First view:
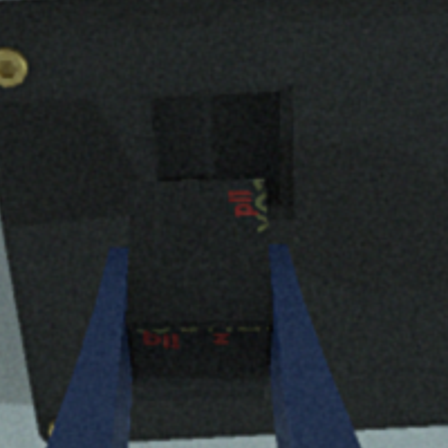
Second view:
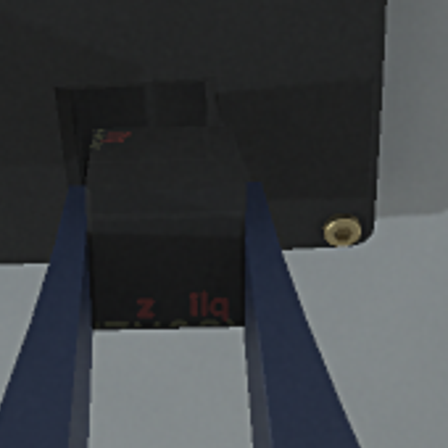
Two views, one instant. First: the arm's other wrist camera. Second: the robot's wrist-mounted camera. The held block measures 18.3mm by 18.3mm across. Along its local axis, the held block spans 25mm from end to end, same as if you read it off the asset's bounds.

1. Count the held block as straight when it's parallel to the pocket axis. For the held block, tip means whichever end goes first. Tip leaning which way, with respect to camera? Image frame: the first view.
Toward the camera.
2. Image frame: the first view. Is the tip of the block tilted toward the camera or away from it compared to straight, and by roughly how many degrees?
Toward the camera, 19°
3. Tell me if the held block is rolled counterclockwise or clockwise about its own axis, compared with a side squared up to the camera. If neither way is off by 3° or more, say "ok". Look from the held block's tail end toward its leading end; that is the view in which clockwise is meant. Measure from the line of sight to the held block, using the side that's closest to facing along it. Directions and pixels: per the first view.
ok
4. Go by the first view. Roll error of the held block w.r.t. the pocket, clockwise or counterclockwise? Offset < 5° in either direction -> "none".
none
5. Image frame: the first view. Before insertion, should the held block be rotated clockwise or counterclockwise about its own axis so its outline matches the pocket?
counterclockwise
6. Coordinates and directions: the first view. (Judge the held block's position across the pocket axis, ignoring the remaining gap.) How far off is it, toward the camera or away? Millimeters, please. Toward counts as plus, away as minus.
-2.8 mm
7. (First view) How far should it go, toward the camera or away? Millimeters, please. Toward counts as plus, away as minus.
+2.8 mm
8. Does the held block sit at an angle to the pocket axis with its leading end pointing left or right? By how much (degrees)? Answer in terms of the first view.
1° right
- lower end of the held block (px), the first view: (198, 220)
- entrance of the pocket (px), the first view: (218, 158)
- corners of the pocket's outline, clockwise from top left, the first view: (149, 103), (280, 95), (283, 210), (159, 217)
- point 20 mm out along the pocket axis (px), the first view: (221, 224)
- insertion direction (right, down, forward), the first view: [-0.01, -0.52, 0.85]
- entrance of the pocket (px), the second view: (141, 148)
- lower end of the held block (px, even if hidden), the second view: (164, 191)
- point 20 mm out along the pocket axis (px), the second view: (141, 237)
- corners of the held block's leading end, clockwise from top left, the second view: (99, 132), (227, 129), (227, 248), (103, 251)
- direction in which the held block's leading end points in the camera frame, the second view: [-0.01, -0.31, 0.95]
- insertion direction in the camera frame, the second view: [-0.02, -0.61, 0.79]
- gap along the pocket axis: 13.9 mm
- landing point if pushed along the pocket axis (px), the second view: (163, 131)
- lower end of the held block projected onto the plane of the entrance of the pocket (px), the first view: (197, 175)
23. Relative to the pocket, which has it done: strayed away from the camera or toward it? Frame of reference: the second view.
toward
